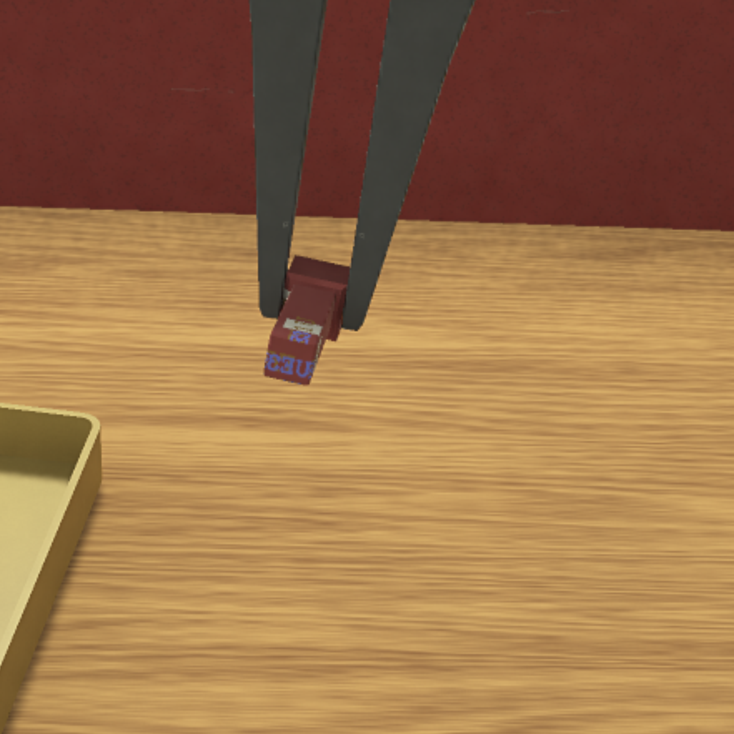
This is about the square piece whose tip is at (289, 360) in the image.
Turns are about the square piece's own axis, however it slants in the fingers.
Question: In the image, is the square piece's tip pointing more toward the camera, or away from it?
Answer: Toward
